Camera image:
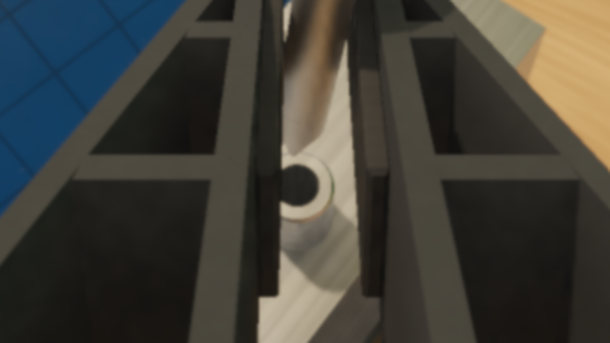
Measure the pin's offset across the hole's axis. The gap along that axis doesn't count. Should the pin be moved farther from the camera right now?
Yes
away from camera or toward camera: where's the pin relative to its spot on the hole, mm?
toward camera, 4.7 mm
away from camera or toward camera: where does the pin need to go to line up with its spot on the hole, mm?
away from camera, 4.7 mm
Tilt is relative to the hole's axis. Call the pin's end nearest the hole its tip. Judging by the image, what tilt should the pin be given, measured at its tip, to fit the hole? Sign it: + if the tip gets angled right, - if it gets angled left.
5°
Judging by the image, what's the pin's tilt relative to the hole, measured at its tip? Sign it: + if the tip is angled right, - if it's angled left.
-5°
